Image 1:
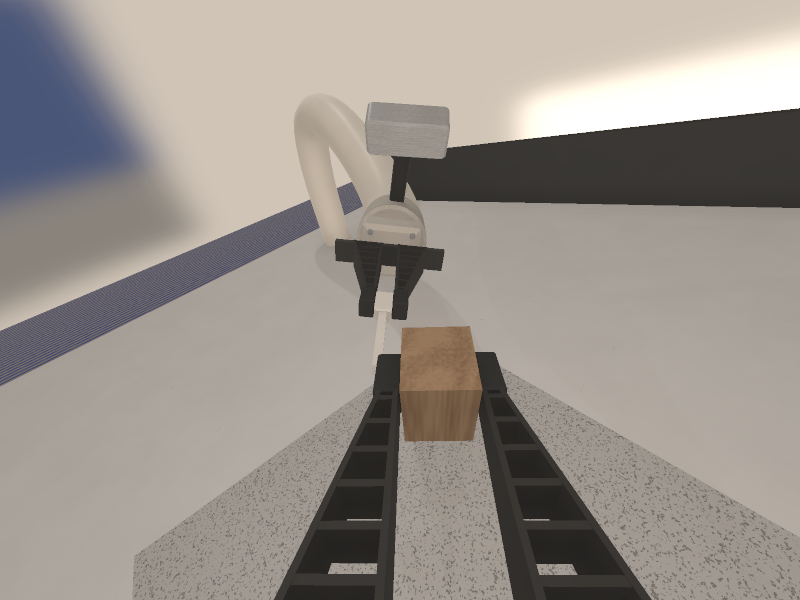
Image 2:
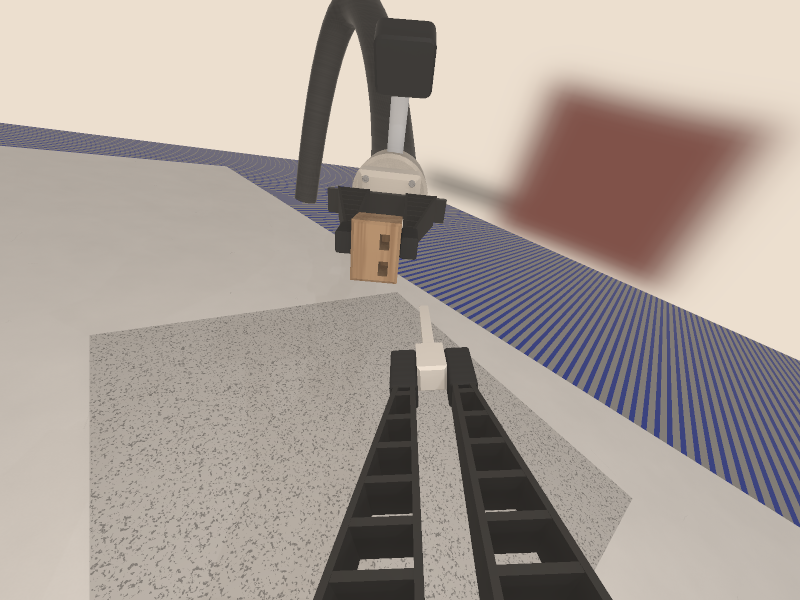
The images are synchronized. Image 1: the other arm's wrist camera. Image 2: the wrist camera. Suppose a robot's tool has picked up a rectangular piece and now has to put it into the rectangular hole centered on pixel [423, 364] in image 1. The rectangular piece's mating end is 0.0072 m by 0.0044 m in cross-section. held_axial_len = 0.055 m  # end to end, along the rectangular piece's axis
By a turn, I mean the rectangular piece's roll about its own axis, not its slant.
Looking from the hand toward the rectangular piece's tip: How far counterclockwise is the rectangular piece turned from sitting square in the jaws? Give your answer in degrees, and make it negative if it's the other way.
0
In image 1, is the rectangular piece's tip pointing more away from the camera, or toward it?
Toward
